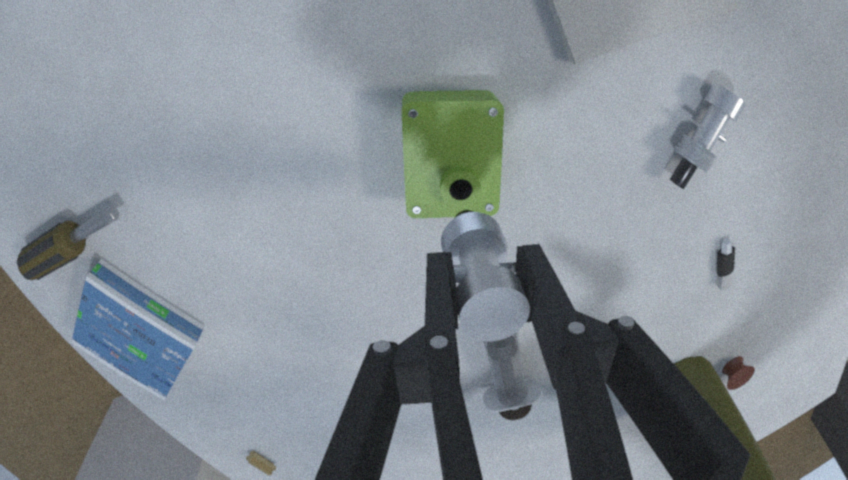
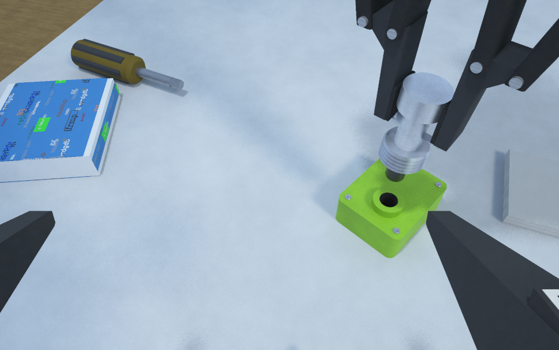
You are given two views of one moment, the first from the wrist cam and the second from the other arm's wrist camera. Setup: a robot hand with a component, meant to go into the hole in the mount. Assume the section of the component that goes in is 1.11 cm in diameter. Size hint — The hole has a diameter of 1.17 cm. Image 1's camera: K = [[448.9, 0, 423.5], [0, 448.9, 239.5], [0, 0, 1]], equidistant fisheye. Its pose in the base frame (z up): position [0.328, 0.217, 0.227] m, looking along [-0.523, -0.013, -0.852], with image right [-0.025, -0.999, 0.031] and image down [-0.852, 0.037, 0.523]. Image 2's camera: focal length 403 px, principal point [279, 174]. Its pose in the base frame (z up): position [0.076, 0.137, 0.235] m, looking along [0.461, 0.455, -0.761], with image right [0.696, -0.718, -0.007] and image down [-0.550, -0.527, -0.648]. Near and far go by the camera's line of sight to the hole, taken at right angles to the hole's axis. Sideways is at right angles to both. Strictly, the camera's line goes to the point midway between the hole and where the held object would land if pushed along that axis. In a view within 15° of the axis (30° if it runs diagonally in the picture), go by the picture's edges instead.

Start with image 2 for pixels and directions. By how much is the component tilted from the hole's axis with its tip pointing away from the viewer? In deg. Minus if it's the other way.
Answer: +1

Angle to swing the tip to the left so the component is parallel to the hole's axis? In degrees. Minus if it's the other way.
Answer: -2

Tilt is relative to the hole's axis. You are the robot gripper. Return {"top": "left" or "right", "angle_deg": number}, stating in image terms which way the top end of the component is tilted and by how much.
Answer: {"top": "right", "angle_deg": 2}

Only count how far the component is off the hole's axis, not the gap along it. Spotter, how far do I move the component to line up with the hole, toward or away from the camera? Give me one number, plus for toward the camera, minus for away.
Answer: -2.1 mm

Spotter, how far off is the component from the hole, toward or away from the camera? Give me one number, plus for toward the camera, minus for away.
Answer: +2.1 mm
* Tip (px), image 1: [465, 220]
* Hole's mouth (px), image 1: [460, 189]
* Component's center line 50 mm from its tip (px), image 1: [487, 289]
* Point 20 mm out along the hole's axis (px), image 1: [465, 208]
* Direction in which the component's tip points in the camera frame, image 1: [-0.07, -0.52, 0.85]
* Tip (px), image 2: [394, 174]
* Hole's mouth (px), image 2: [388, 199]
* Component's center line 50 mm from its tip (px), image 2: [419, 110]
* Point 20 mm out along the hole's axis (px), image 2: [395, 179]
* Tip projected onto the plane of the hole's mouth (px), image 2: [385, 201]
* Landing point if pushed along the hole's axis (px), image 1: [459, 194]
